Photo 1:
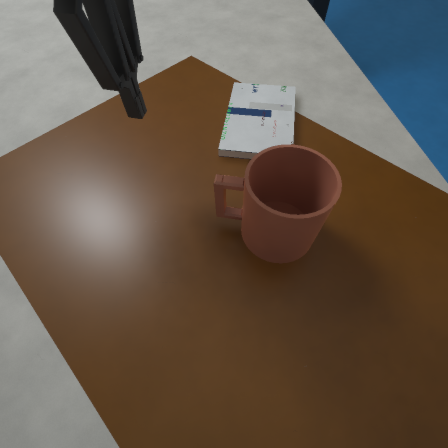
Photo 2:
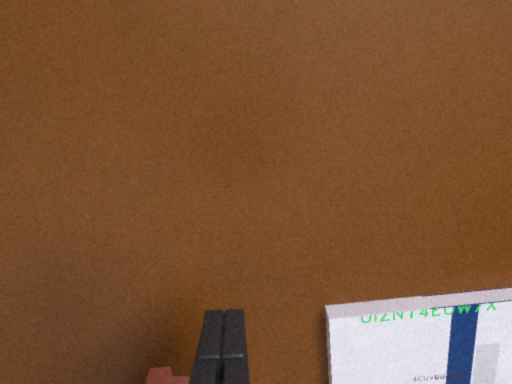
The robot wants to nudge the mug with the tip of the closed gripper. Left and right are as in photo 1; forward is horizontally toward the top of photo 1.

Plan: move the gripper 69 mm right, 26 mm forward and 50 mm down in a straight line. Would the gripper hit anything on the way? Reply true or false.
false
